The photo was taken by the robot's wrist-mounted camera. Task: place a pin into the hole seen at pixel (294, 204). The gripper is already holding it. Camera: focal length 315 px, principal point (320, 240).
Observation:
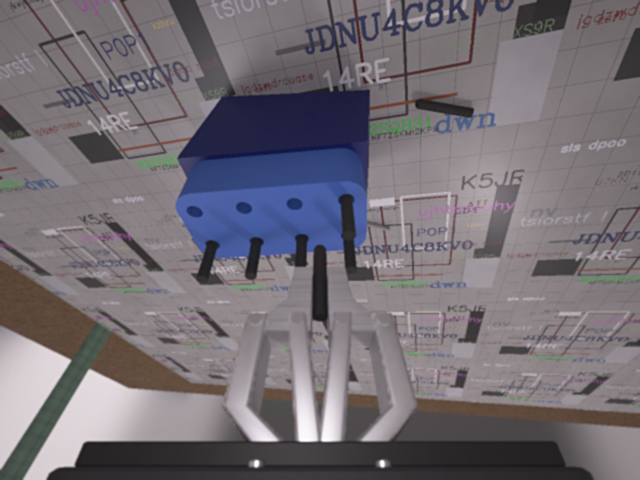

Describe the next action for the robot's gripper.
Shift the pin 13 mm to the left and 6 mm nearer to the camera. Then guide it straight in.
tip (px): (319, 246)
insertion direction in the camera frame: [0.00, -0.74, 0.67]
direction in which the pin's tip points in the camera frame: [0.00, -0.74, 0.67]
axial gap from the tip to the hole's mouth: 23 mm
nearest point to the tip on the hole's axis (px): (291, 237)
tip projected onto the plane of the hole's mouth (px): (319, 213)
